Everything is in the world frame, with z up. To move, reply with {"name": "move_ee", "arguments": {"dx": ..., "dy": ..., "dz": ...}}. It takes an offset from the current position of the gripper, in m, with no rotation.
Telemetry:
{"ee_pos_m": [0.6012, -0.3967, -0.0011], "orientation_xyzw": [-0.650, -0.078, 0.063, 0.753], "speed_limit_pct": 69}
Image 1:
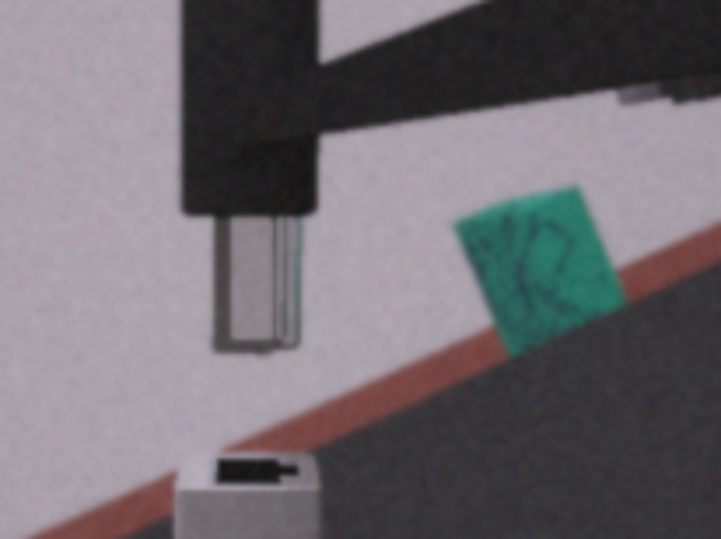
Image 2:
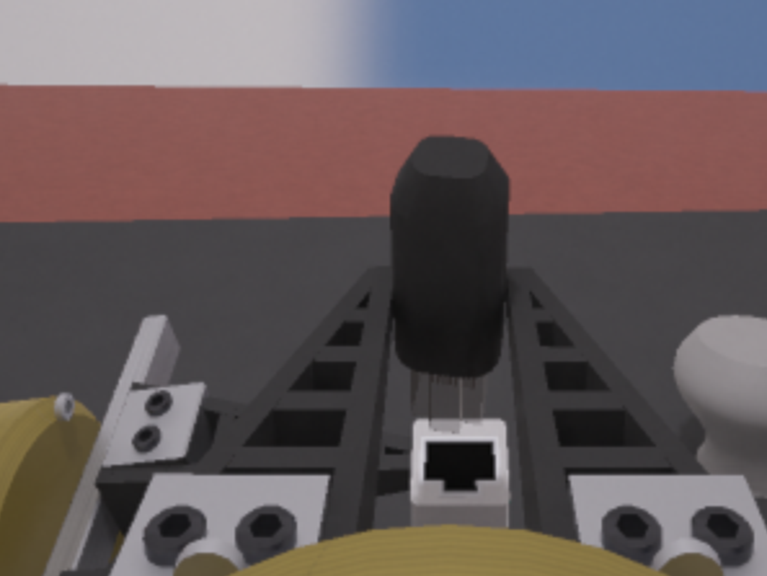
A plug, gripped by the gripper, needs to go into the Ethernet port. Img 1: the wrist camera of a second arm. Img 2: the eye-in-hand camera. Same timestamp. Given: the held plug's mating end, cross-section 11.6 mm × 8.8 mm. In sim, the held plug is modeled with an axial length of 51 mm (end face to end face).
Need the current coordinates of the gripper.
[0.6012, -0.3967, -0.0011]
